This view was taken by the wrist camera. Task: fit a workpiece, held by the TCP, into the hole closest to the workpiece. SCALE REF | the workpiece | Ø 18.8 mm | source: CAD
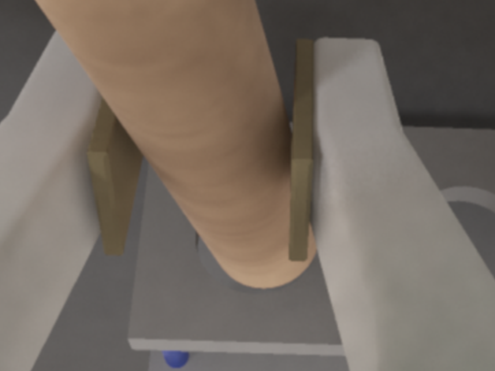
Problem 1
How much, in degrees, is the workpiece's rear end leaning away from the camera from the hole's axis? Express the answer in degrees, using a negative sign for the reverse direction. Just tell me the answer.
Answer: -6
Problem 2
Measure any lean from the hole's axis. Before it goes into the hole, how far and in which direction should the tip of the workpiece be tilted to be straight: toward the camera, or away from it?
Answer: 6° toward the camera
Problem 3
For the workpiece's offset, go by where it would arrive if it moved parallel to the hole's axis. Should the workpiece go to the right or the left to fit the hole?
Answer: It should go to the left.
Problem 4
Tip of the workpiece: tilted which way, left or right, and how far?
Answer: 8° to the right
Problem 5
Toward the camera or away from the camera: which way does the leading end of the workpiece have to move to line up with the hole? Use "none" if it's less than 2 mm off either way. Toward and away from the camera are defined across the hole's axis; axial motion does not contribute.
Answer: away
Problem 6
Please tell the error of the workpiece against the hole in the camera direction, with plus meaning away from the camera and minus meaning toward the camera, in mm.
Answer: -4.5 mm
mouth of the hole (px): [257, 234]
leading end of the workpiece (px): [265, 235]
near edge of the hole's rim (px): [258, 294]
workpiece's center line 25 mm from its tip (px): [242, 184]
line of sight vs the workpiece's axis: 19°
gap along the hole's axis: 10.0 mm
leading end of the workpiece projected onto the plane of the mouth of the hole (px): [266, 257]
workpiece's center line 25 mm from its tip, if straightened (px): [264, 167]
